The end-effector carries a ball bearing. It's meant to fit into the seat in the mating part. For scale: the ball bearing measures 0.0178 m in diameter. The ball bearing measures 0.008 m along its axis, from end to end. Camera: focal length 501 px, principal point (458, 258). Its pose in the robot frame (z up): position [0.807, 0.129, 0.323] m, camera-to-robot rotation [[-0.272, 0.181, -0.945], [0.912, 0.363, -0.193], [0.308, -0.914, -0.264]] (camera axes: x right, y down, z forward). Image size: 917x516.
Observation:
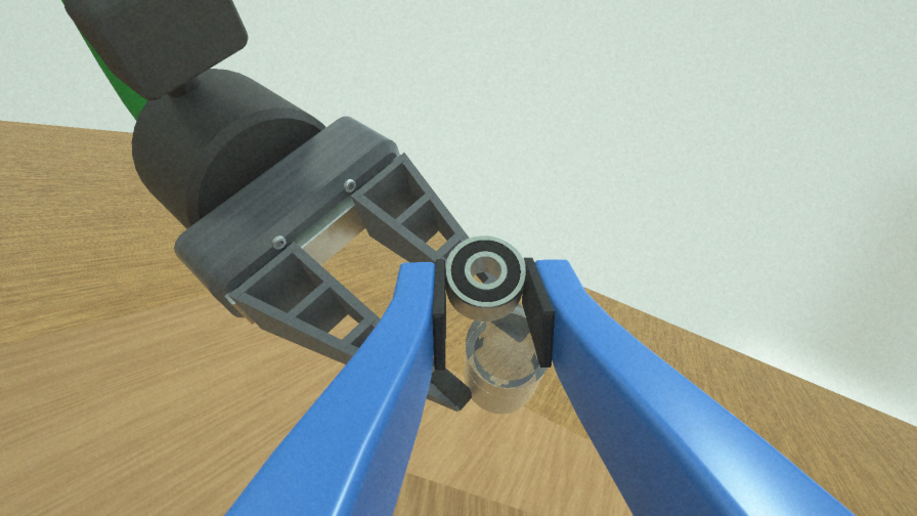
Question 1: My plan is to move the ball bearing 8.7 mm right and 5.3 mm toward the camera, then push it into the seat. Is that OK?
Yes. It's already straight, so go ahead.
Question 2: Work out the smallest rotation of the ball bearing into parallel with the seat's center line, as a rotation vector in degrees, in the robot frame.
[0, 0, 0]
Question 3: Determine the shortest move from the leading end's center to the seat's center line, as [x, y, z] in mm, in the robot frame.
[2.2, 9.6, -2.5]
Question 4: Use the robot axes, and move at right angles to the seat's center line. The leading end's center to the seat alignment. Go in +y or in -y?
+y
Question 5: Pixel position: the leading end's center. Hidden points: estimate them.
(484, 285)
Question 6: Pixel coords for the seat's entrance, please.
(508, 345)
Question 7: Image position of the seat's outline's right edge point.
(543, 352)
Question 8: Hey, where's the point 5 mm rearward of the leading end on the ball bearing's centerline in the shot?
(485, 275)
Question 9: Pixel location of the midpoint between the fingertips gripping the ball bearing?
(484, 281)
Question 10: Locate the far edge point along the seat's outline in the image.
(514, 313)
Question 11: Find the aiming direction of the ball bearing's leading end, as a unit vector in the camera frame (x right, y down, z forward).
[0.00, 0.47, 0.88]
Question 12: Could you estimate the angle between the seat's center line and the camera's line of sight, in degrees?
19 deg
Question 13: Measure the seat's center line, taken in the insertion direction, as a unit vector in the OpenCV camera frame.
[0.00, 0.47, 0.88]
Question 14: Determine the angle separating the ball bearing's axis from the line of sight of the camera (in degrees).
25 deg
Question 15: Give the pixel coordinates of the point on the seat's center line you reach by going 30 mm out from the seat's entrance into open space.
(521, 300)
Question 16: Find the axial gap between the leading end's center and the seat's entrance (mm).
22.5 mm
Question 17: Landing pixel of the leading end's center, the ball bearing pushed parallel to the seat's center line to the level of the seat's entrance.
(480, 320)
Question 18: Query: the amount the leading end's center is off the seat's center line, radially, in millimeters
10.1 mm
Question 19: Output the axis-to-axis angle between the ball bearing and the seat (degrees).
0 deg
